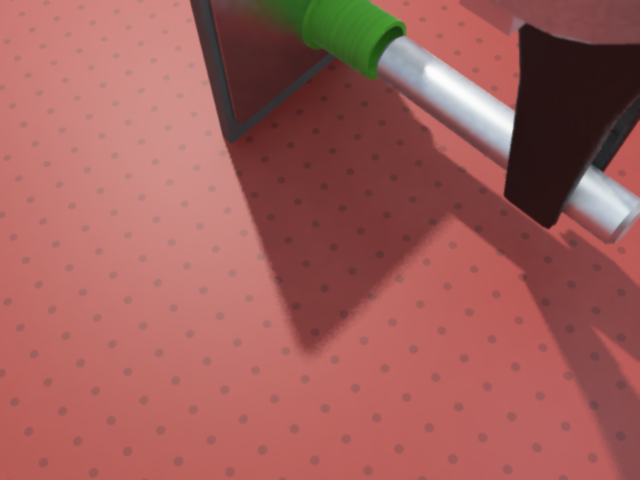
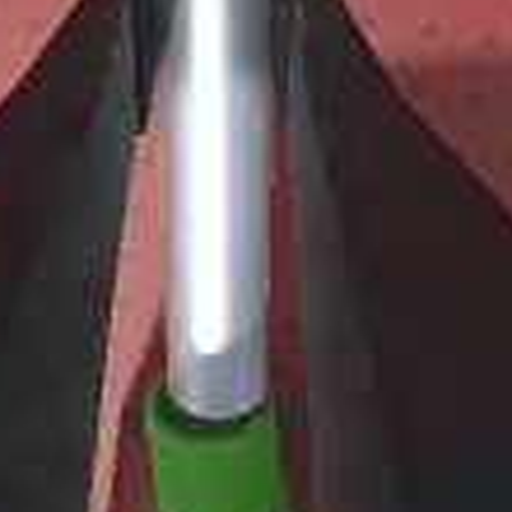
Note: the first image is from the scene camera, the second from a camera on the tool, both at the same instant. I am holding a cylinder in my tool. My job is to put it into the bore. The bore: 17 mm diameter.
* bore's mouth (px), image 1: [385, 50]
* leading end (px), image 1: [389, 55]
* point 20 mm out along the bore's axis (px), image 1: [435, 83]
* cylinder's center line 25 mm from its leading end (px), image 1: [451, 98]
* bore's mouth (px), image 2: [209, 400]
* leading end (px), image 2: [217, 392]
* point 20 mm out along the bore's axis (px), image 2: [201, 302]
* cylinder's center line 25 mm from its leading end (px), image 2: [216, 265]
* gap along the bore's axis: 3 mm
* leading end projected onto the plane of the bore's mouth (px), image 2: [218, 405]
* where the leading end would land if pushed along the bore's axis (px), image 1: [382, 50]

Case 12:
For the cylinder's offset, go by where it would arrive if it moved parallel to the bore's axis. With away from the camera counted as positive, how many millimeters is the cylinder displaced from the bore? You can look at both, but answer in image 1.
-2 mm

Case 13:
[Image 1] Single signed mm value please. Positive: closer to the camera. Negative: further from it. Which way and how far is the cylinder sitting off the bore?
2

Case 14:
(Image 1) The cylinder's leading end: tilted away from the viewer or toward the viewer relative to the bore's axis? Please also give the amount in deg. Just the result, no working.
1.7 degrees away

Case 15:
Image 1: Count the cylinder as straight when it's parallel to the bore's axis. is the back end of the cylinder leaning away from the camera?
no

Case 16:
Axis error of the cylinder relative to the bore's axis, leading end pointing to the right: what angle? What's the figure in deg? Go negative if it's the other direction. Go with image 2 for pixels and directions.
-2.8

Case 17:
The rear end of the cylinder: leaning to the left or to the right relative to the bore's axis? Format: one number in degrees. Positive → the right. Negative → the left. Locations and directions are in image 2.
+2.8
